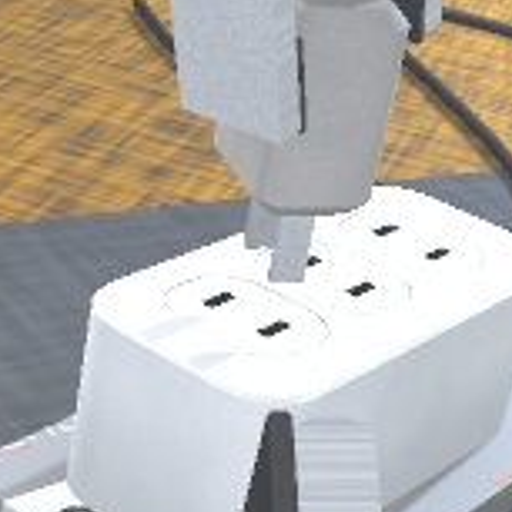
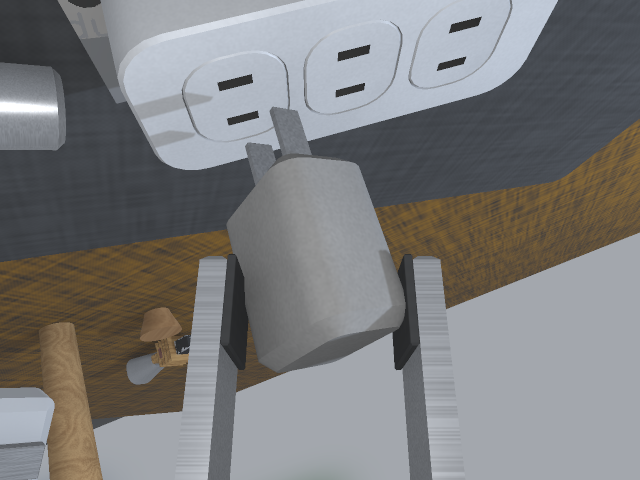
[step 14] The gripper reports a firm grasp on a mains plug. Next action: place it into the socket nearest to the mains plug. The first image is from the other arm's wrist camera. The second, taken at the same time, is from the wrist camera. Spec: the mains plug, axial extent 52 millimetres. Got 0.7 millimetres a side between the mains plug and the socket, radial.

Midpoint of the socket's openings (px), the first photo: x=246, y=314
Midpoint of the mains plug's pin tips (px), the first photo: x=272, y=264
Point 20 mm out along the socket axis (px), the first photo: x=266, y=213
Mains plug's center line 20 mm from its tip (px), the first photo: x=291, y=162
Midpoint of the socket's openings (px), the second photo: x=239, y=101
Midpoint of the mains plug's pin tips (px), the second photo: x=270, y=127
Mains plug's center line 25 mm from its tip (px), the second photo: x=298, y=225
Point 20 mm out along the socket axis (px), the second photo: x=263, y=173
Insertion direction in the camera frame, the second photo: [-0.31, -0.88, 0.36]
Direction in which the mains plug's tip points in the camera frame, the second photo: [-0.27, -0.89, 0.37]
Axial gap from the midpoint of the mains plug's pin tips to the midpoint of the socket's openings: 9 mm
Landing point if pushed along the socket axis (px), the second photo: x=259, y=96
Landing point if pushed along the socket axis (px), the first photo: x=263, y=307
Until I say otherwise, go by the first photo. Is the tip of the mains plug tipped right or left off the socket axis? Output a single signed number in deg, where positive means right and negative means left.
1
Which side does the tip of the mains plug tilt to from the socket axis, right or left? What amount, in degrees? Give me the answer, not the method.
Right, 1°
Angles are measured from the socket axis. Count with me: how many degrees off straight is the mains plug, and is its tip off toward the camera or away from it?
2 degrees, away from the camera.
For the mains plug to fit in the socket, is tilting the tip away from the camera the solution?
No
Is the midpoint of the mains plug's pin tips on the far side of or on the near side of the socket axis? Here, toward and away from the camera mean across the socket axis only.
Far side
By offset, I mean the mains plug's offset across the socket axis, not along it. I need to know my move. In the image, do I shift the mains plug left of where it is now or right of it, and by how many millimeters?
Left of it, 3 mm
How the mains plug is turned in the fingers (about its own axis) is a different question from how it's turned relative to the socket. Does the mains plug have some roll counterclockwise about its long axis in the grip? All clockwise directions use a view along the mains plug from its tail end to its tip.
No
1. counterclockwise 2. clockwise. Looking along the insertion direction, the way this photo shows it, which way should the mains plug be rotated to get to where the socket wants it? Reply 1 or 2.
1
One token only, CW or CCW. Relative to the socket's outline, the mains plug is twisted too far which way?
CW
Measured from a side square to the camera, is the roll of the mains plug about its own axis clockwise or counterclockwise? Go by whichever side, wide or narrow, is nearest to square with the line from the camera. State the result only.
Counterclockwise
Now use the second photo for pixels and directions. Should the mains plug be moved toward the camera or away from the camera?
toward the camera
